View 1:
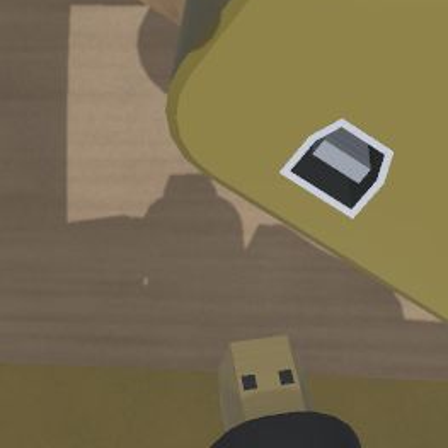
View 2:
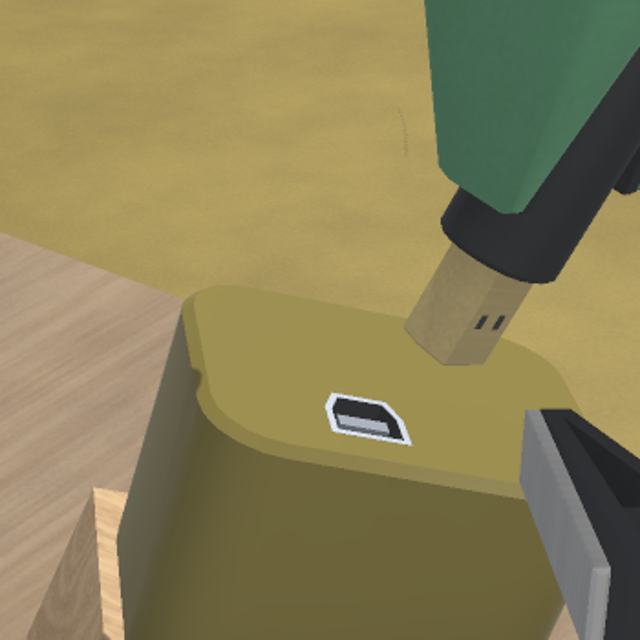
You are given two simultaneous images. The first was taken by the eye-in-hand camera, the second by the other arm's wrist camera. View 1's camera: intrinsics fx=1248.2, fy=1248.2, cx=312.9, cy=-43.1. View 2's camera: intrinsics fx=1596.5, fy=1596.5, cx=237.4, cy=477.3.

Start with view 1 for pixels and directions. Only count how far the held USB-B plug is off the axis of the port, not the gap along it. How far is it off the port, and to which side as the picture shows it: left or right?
9 mm to the left
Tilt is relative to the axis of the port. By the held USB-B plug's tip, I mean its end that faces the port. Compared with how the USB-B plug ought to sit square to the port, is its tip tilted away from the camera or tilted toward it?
Toward it
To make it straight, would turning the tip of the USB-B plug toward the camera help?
No
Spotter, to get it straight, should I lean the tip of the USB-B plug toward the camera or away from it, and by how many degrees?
Away from the camera, 5°
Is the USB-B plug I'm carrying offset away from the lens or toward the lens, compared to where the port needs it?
It's offset away from the lens.
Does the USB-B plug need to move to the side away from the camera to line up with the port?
No
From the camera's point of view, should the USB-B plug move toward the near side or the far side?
Toward the near side.
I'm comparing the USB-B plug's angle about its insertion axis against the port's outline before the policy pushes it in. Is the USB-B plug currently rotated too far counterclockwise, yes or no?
Yes.
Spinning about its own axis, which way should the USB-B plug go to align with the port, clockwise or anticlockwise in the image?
It should go clockwise.
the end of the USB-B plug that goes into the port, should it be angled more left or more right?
right
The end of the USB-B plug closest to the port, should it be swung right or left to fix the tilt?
It should be swung right.
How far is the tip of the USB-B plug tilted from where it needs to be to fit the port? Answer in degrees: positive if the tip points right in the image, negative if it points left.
-10°
